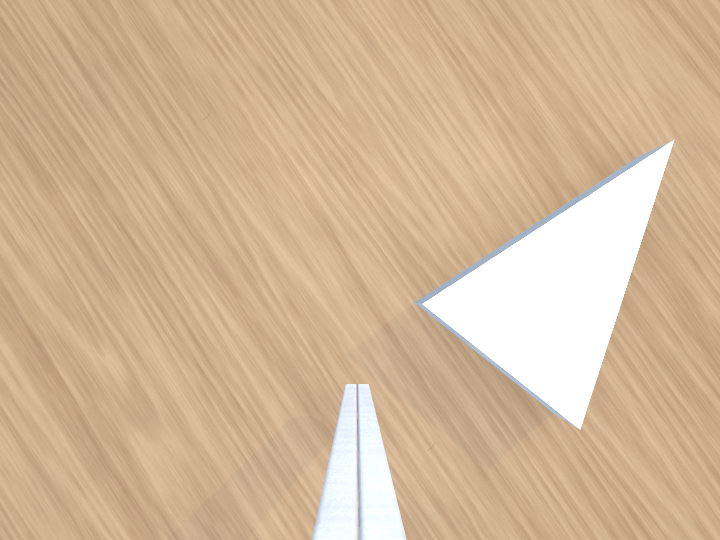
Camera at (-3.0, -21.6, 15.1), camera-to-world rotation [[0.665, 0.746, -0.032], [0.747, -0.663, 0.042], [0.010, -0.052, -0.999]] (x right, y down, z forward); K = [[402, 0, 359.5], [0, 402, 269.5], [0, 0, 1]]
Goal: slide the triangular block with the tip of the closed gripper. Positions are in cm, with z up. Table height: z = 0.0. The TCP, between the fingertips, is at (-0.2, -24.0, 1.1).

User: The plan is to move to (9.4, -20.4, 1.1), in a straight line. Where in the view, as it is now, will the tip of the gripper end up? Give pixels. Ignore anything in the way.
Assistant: (622, 539)

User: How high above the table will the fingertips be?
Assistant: 1.1 cm

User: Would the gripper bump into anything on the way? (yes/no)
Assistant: no

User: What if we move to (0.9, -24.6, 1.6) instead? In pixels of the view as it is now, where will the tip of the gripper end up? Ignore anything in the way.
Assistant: (366, 438)
